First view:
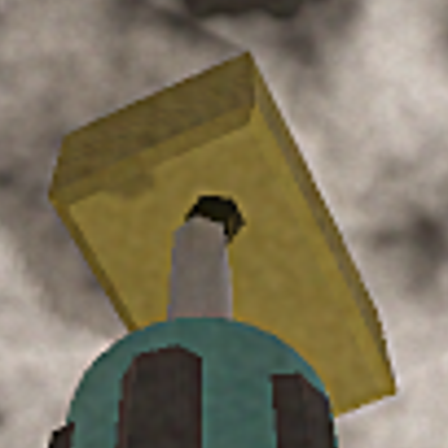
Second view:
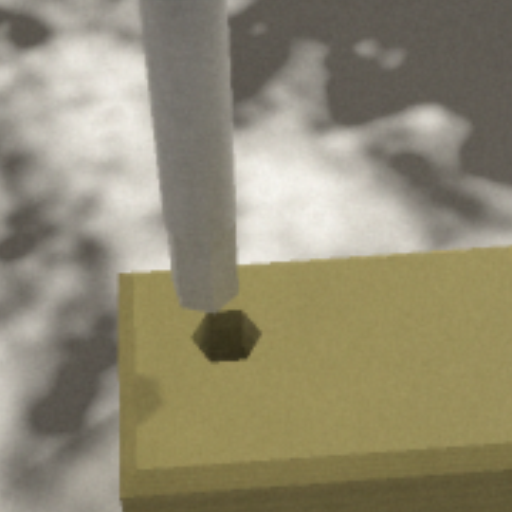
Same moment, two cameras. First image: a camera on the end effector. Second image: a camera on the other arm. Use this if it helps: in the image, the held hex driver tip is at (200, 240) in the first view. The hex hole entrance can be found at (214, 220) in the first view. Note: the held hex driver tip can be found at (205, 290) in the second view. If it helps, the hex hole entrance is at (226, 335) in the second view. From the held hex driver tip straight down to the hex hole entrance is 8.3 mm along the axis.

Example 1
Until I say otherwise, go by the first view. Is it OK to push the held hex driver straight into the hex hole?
No. Twist the held hex driver 18° counterclockwise, as seen from its back end. Shift the held hex driver 1.5 mm right and 1.0 mm to the far side. Then push it straight in.
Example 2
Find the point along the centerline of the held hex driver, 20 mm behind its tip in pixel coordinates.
(200, 320)
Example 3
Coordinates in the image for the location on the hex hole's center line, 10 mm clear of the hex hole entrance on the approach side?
(215, 255)
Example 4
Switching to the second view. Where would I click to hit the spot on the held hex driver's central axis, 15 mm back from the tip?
(196, 173)
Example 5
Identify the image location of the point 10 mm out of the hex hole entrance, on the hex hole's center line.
(222, 268)
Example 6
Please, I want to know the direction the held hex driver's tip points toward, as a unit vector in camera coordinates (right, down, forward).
[0.04, 0.64, 0.77]
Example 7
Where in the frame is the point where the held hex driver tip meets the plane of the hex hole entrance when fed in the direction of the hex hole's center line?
(210, 345)
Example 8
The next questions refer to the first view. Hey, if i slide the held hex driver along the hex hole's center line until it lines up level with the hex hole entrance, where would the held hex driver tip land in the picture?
(200, 212)
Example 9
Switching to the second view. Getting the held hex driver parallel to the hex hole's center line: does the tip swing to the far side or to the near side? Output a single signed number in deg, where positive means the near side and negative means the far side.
0
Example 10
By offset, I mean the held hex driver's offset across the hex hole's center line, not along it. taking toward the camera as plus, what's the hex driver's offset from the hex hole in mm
+0.9 mm
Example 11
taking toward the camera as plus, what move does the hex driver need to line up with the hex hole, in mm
-0.9 mm
